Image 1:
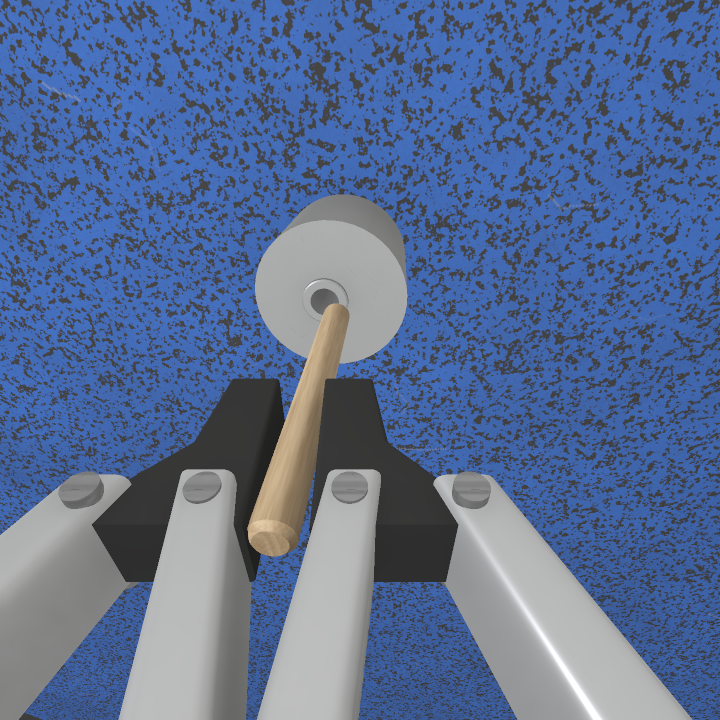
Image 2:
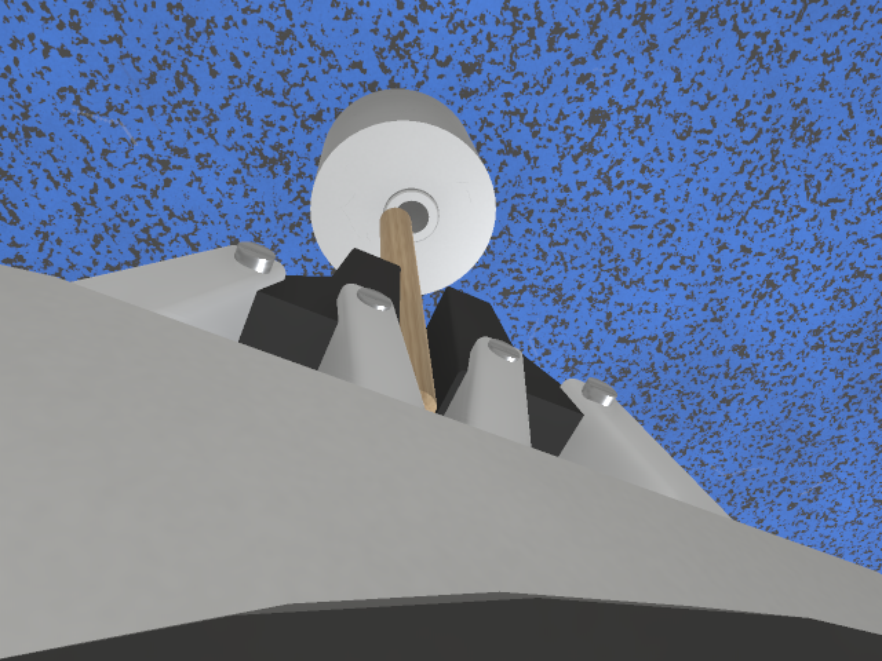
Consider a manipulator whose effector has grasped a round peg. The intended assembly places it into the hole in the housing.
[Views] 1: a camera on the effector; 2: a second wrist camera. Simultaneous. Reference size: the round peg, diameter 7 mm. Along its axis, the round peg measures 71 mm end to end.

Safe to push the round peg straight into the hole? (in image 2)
No. Shift the round peg 3.8 mm to the right and 2.3 mm away from the viewer. Then guide it straight in.
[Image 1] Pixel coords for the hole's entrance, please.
(324, 302)
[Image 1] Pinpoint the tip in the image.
(337, 313)
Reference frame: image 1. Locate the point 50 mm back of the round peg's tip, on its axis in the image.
(301, 437)
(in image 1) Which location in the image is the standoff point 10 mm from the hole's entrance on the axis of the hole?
(319, 317)
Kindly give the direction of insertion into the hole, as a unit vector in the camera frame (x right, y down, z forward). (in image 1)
[0.08, -0.51, 0.86]
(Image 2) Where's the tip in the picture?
(395, 220)
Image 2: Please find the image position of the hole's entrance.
(411, 217)
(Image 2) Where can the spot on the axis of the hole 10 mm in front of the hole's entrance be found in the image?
(413, 233)
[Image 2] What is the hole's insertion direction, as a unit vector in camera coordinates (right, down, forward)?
[-0.11, -0.49, 0.86]
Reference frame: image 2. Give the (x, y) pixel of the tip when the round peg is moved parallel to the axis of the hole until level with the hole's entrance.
(394, 209)
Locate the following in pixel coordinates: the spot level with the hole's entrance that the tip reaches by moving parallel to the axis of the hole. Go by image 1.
(340, 303)
